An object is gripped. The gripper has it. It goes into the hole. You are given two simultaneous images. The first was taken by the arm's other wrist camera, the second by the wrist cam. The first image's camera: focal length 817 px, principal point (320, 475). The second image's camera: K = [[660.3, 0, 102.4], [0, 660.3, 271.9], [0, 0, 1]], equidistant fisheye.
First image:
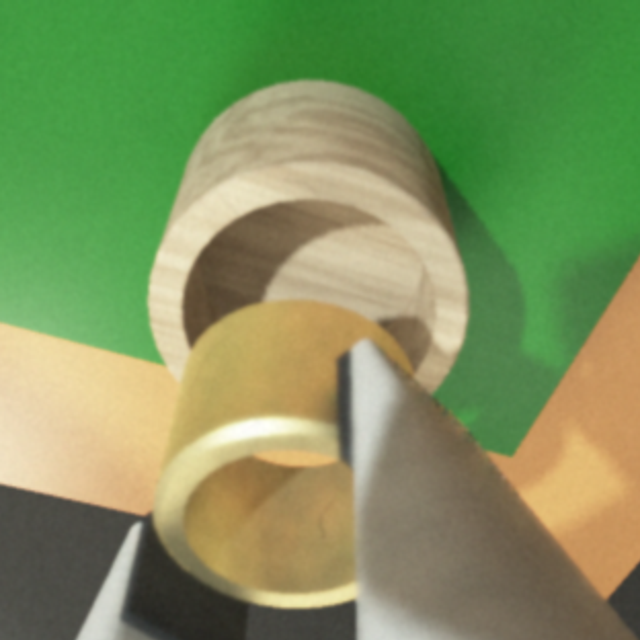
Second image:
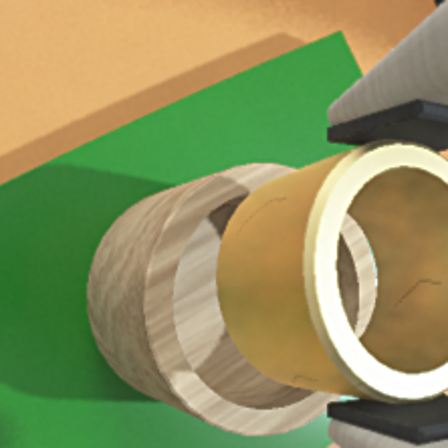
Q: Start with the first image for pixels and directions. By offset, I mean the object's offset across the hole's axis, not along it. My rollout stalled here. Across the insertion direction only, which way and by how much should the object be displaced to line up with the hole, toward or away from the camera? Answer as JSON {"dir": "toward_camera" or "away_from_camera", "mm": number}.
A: {"dir": "toward_camera", "mm": 3.5}

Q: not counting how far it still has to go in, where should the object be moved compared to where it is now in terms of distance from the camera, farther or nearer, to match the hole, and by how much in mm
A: nearer, 3.5 mm

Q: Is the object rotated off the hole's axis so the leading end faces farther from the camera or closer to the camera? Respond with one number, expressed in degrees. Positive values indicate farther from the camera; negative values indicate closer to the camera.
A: -3

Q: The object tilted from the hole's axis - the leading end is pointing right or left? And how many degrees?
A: 1° right

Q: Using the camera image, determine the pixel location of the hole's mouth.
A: (308, 322)

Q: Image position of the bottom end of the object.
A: (298, 400)

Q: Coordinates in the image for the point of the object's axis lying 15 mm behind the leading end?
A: (293, 482)

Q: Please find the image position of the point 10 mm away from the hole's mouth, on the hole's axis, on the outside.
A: (307, 363)

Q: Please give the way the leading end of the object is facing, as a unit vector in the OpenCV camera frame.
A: [0.02, -0.70, 0.71]

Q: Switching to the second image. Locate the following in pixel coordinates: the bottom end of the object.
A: (312, 279)

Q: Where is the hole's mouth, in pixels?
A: (274, 300)

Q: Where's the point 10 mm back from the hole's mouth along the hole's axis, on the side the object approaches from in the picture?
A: (309, 302)

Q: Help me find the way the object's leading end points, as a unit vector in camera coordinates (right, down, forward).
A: [-0.26, 0.06, 0.96]

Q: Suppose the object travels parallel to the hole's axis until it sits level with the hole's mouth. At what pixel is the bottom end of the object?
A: (264, 280)

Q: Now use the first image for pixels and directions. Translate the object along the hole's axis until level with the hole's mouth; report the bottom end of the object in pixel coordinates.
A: (301, 343)

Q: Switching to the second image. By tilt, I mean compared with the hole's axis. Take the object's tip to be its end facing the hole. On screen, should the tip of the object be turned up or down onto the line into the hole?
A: up

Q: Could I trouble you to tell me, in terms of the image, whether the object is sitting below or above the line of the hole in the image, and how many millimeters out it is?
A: Above, 3.2 mm
